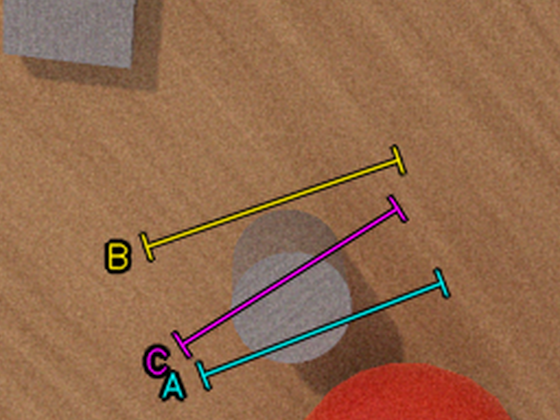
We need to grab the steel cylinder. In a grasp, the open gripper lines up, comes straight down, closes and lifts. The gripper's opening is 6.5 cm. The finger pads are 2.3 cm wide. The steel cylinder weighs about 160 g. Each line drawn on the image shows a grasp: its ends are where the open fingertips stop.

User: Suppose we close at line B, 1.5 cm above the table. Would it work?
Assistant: No
